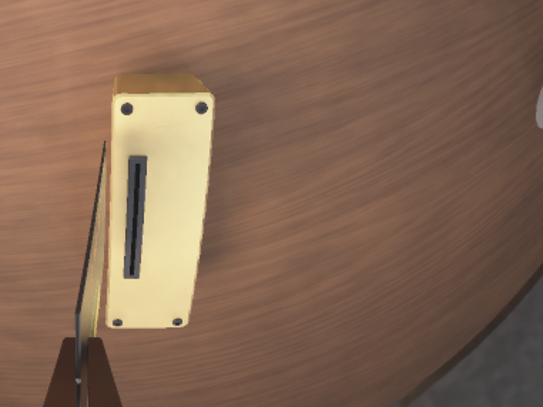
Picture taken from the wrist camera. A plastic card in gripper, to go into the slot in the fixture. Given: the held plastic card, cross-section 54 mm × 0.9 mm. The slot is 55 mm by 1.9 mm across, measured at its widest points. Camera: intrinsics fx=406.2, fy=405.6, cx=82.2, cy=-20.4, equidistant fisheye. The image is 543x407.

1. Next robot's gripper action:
Move the plastic card 12.0 mm right and 12.2 mm farther from the camera. Then guide it straight in.
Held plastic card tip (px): (104, 205)
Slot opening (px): (134, 224)
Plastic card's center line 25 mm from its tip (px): (99, 242)
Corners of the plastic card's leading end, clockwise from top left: (104, 144), (106, 144), (104, 257), (101, 257)
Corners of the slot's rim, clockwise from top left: (135, 164), (140, 164), (133, 274), (129, 274)
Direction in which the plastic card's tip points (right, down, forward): [0.10, 0.03, 0.99]
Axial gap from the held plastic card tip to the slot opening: 5.8 mm
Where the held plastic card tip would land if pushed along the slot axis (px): (104, 198)
